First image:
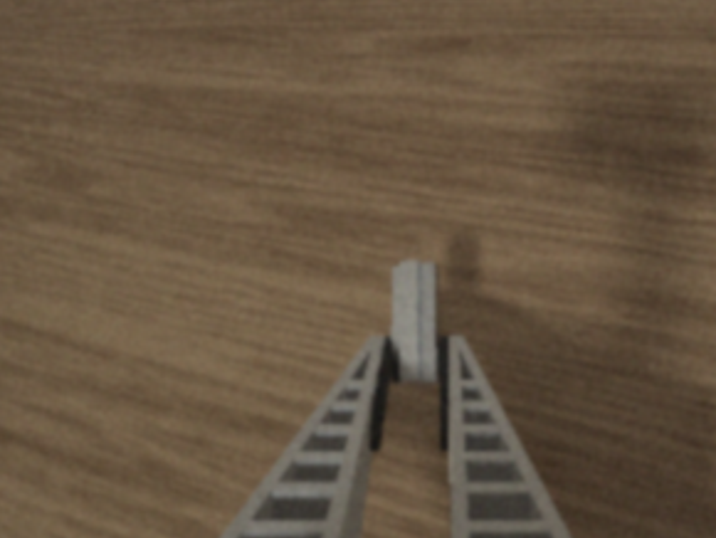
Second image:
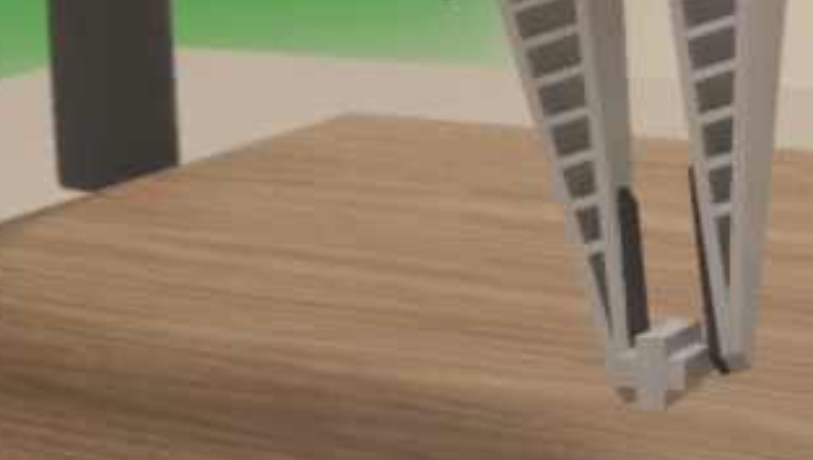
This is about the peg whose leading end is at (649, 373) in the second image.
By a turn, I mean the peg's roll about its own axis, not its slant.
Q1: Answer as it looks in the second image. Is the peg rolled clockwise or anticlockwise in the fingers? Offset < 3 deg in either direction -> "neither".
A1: Clockwise

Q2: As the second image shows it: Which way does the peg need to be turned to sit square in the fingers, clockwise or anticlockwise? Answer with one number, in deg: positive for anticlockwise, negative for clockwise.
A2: 17
